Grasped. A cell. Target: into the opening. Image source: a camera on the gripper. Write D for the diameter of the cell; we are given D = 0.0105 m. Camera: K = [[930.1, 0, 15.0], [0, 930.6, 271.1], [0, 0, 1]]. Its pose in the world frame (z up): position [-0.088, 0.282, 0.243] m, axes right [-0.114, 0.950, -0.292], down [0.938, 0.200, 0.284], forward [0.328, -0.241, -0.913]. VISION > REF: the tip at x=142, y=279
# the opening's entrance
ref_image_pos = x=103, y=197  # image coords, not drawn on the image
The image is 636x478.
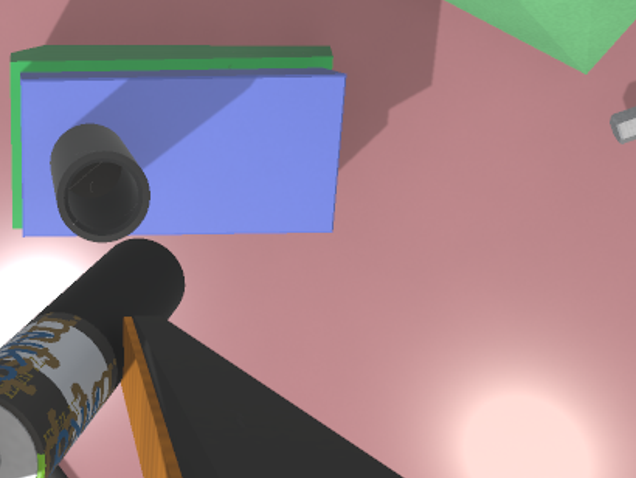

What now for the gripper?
Swing the cell's back end 23.9 degrees to the right and 2.2 degrees toward the top of the picture, pivoting on its tip. Shift the cell 0.9 mm to the left and 0.6 mm toward the top of the picture. Then push it straight in.
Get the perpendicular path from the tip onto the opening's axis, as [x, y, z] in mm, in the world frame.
[-0.5, -0.9, 0.2]
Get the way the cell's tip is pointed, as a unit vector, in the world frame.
[-0.05, 0.12, -0.99]
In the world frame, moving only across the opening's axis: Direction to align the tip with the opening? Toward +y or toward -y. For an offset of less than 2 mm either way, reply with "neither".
neither
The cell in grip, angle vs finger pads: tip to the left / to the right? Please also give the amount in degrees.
Right, 23.9 degrees
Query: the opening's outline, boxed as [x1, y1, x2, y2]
[68, 162, 138, 231]
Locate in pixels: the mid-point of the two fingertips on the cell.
x=36, y=350
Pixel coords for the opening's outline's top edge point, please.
x=104, y=162
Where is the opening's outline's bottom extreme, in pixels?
x=102, y=231
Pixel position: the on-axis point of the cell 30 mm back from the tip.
x=48, y=381
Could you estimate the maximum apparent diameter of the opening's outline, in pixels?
71 px
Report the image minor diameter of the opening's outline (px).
68 px
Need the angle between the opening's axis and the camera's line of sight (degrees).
13.5 degrees
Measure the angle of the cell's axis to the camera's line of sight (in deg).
25.0 degrees
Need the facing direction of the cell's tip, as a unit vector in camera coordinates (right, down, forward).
[0.41, -0.30, 0.86]
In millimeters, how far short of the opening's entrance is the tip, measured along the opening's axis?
Can't tell exactly when looking along the axis: about 30 to 46 mm. A look from the side would help.
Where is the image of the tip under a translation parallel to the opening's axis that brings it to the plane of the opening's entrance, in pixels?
x=108, y=200
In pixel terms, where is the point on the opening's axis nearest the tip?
x=135, y=275
